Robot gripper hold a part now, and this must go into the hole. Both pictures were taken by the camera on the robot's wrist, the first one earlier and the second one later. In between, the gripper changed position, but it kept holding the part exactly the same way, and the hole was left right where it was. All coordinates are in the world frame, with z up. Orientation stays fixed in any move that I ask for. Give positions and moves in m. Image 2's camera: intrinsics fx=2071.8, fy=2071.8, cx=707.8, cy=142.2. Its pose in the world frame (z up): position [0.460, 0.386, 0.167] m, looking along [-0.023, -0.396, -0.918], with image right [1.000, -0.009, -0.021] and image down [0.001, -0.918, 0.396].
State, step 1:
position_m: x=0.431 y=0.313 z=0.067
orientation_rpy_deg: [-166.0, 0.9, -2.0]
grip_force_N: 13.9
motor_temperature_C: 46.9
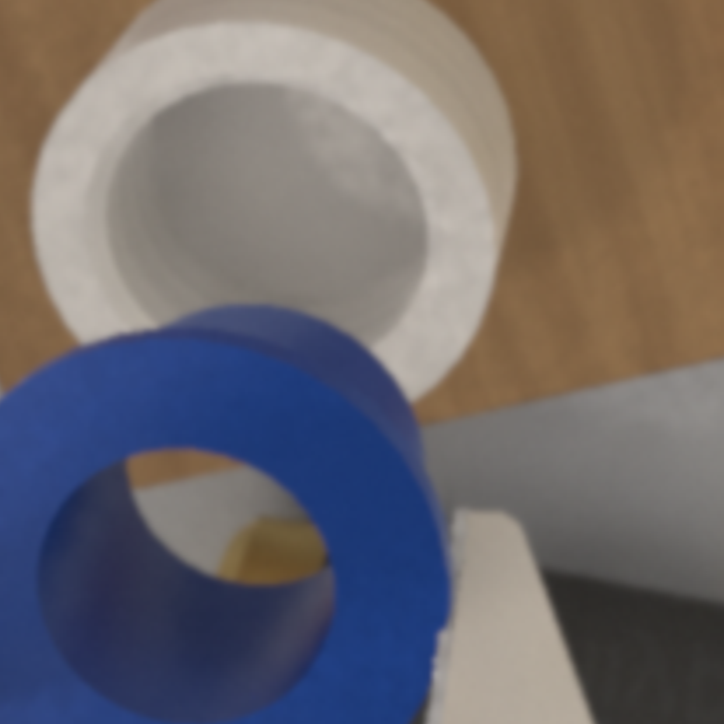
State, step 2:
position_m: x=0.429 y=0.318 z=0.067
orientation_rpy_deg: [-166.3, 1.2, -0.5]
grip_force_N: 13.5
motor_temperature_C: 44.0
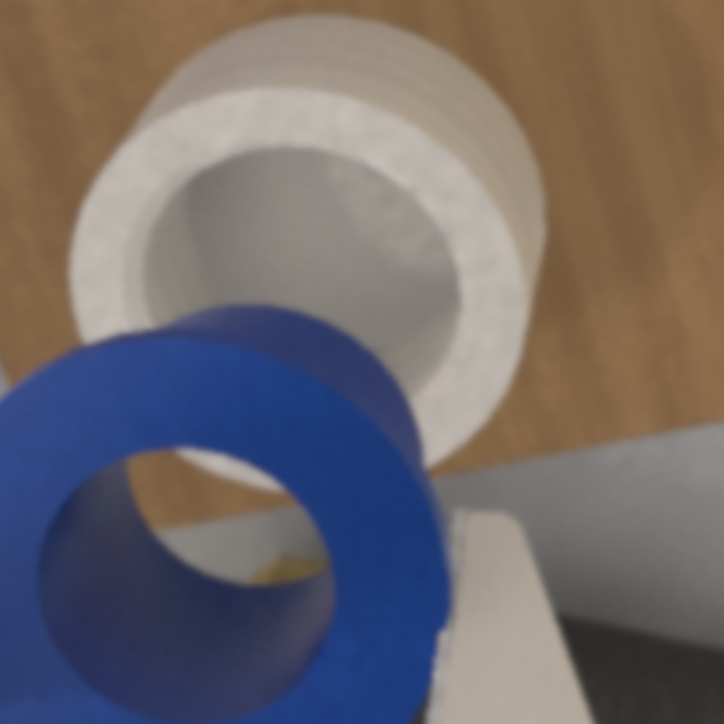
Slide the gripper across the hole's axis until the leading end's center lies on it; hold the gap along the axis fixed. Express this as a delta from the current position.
x=-0.003 y=-0.003 z=0.000
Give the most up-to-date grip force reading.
13.5 N
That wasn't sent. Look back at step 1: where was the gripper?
x=0.431 y=0.313 z=0.067
